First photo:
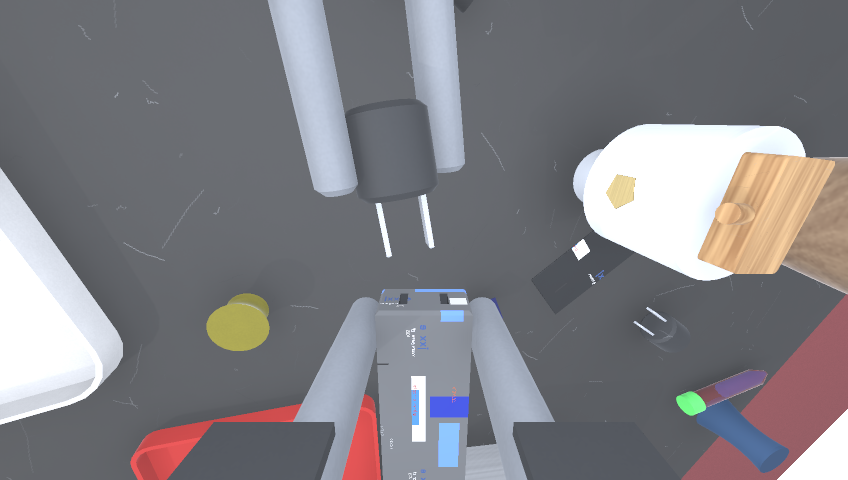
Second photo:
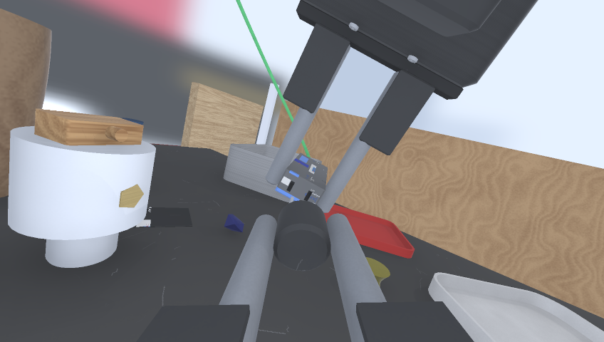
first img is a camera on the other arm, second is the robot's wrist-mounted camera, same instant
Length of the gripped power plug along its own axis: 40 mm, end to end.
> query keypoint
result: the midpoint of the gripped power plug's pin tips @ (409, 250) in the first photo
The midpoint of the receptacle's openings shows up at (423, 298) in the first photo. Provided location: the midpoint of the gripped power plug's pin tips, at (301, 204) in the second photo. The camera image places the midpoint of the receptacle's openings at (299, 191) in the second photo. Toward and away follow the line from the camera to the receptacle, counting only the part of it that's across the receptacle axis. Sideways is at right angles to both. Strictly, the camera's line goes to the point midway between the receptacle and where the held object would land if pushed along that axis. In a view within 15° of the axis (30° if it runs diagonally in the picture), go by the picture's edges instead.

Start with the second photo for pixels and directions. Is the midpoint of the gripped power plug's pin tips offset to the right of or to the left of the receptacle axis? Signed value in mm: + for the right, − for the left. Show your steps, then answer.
Tip at (301, 204), receptacle at (299, 191)
Gap along the axis ≈ 16.0 mm
Pushed straight in, it lands at (305, 194)
Its miss has a component of 6.6 px to the right
Scale that way ≈ 1.57 px/mm
Offset = 6.6 / 1.57 = 4.2 mm
Final answer: 4.2
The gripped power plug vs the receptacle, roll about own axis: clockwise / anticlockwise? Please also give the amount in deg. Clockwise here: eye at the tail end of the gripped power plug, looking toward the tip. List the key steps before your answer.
Across its tip, its midline runs from (289, 200) to (313, 207)
Matched to the receptacle, that would run from (290, 199) to (312, 209)
So it's rolled about 10° anticlockwise
Final answer: 10° anticlockwise
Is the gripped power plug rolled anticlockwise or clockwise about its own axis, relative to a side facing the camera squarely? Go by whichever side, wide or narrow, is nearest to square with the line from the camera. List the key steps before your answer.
Across its tip, its midline runs from (289, 200) to (313, 207)
Square to the camera, that would run from (289, 204) to (314, 204)
So it's rolled about 18° clockwise
Final answer: Clockwise
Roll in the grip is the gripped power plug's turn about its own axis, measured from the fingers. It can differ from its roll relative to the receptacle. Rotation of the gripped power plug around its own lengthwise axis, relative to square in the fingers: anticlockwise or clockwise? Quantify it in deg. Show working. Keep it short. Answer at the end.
Across its tip, its midline runs from (289, 200) to (313, 207)
Square in the fingers, that would run from (289, 204) to (314, 204)
So it's rolled about 18° clockwise
Final answer: 18° clockwise
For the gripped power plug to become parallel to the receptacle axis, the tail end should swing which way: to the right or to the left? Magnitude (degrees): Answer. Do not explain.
9° left
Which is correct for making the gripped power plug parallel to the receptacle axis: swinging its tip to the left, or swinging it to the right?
Right
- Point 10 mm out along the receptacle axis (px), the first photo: (423, 268)
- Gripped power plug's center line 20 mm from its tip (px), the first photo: (397, 183)
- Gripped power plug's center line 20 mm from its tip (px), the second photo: (301, 223)
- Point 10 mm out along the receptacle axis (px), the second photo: (296, 196)
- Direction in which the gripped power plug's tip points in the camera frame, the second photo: [-0.01, -0.32, 0.95]
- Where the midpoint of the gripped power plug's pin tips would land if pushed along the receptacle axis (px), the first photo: (410, 298)
